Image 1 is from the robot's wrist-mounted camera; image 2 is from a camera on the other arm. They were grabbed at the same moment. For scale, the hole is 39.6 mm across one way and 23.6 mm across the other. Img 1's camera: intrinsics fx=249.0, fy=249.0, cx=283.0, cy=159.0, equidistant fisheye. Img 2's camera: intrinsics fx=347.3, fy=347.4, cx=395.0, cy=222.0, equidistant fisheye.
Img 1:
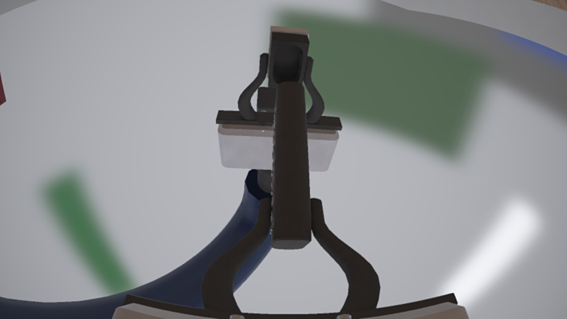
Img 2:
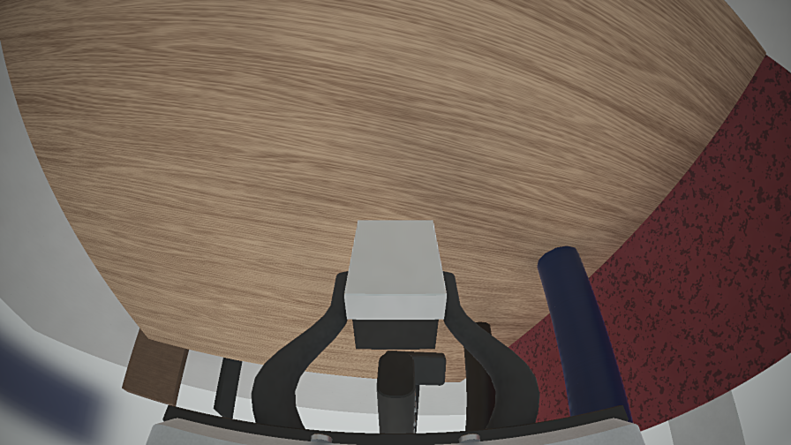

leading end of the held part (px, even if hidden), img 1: (289, 98)
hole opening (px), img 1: (287, 66)
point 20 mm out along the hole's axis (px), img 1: (288, 78)
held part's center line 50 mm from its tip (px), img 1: (289, 161)
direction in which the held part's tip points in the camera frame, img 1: [0.00, -0.88, 0.48]
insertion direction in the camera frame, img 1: [-0.02, -0.77, 0.64]
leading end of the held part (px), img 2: (396, 372)
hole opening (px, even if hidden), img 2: (395, 308)
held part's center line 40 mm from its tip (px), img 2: (396, 421)
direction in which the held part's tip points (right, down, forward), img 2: [-0.01, -0.95, -0.31]
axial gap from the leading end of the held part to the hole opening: 42.6 mm
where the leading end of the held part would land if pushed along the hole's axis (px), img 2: (396, 313)
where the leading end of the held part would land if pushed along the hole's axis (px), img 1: (286, 68)
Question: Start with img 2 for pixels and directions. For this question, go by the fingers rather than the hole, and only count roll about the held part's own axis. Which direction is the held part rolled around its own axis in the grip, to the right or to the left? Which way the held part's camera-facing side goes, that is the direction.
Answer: right
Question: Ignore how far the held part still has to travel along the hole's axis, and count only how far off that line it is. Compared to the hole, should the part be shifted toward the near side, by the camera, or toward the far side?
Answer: Toward the far side, 2.6 mm.
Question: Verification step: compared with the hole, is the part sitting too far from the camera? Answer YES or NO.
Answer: NO
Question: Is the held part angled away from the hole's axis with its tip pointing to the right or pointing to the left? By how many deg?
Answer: left, 1 degree
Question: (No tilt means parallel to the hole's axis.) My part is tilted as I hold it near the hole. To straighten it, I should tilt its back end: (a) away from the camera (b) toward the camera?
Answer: a
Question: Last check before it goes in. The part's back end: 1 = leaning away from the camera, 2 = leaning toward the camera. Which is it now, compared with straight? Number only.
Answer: 2
